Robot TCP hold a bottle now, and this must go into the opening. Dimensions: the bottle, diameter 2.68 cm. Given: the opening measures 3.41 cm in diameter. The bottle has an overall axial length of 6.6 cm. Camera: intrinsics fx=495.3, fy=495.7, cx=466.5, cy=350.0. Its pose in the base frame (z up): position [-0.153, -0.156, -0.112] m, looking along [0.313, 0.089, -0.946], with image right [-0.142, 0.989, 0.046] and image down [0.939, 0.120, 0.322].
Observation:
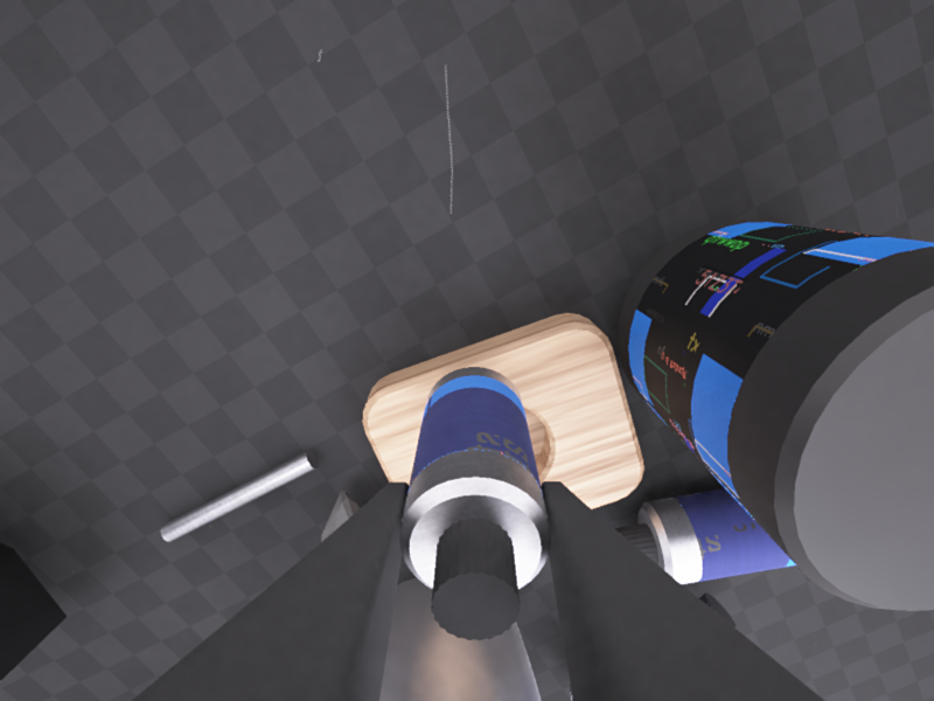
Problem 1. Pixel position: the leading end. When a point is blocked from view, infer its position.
[474, 409]
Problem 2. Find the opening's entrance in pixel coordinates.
[497, 453]
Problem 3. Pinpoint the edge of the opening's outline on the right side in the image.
[550, 443]
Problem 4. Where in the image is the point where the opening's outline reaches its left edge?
[443, 462]
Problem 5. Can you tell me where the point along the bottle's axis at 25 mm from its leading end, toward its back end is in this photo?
[474, 458]
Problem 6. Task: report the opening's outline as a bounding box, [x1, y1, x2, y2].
[442, 403, 550, 499]
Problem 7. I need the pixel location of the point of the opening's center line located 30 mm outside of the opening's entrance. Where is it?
[509, 514]
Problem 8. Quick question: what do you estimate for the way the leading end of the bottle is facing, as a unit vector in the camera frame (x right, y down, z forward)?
[0.01, -0.34, 0.94]
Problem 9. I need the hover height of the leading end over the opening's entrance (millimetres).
12
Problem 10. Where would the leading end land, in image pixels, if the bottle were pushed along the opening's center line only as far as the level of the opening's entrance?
[471, 392]
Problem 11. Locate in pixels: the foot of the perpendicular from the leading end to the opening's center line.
[501, 474]
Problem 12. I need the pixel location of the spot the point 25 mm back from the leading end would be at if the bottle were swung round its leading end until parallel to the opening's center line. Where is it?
[480, 456]
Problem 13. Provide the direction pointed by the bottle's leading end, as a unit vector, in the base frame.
[-0.03, 0.05, -1.00]
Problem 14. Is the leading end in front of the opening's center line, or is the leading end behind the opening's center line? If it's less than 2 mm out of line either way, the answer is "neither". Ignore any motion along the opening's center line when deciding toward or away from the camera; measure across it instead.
in front
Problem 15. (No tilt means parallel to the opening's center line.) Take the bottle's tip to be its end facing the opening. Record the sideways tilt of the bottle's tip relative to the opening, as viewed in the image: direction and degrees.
Right, 3°
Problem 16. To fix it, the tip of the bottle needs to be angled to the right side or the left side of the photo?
It needs to be angled to the left side.
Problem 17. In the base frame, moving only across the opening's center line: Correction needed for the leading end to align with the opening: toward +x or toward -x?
+x
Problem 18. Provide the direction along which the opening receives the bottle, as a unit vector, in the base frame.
[0.00, 0.00, -1.00]
